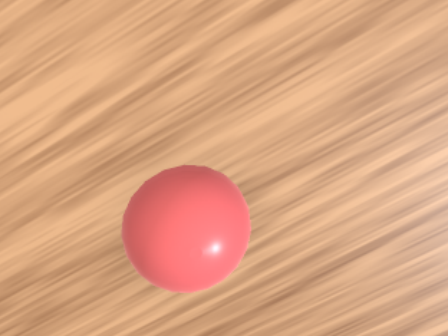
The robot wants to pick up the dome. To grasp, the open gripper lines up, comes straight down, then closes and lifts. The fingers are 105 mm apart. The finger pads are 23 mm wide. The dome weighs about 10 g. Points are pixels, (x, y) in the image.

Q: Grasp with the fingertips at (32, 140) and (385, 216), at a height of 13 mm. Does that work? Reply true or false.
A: false
